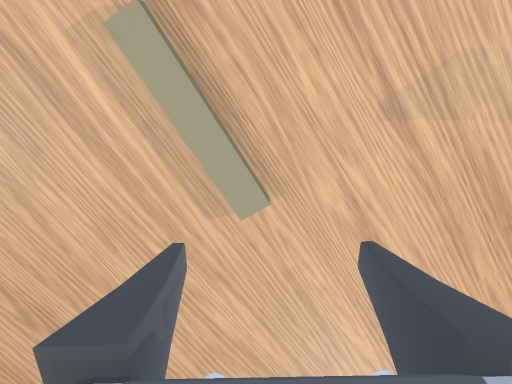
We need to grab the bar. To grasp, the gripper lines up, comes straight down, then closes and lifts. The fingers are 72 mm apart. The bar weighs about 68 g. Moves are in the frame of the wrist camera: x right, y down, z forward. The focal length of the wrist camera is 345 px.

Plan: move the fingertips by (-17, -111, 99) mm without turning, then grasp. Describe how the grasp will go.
A finger hits the bar on the way in.

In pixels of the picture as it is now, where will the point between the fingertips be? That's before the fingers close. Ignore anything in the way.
(242, 70)
